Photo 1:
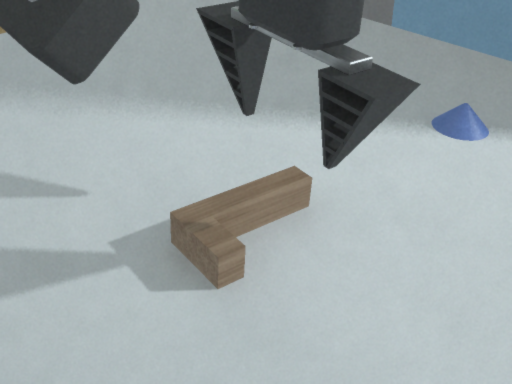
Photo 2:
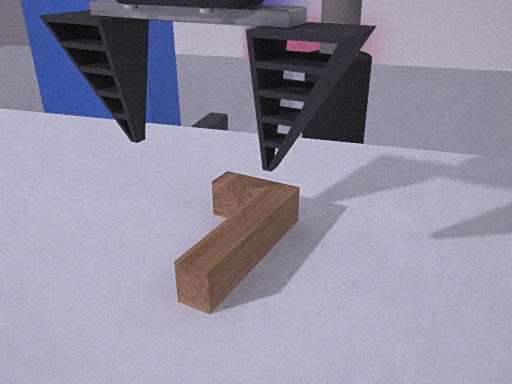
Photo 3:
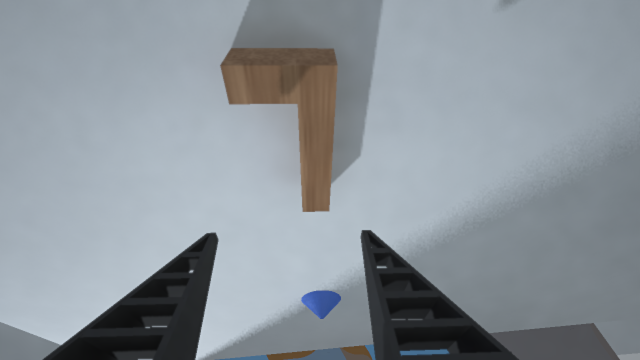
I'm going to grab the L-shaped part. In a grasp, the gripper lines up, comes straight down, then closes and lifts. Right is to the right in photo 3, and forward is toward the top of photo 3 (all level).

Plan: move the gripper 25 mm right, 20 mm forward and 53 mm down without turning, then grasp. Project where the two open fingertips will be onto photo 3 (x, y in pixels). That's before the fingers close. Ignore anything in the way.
(276, 134) and (395, 133)

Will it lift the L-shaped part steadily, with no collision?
Yes.

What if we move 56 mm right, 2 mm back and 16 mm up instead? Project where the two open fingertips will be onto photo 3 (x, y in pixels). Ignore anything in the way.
(343, 266) and (495, 263)

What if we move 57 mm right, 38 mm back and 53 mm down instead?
(331, 203) and (424, 201)

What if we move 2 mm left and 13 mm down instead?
(219, 214) and (353, 212)

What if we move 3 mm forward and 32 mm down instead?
(230, 182) and (353, 181)

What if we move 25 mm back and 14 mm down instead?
(234, 241) and (353, 239)

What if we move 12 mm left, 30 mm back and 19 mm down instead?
(218, 240) and (331, 238)

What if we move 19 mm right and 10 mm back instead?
(262, 247) and (397, 245)

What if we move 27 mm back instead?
(230, 267) and (355, 264)
